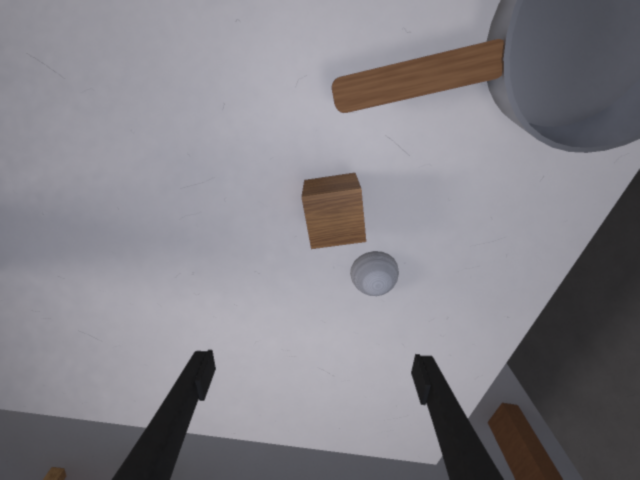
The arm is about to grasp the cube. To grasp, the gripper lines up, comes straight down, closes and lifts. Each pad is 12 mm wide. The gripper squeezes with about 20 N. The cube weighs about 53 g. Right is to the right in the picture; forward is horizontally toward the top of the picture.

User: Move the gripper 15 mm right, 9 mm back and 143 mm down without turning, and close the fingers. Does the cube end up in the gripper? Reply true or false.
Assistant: false
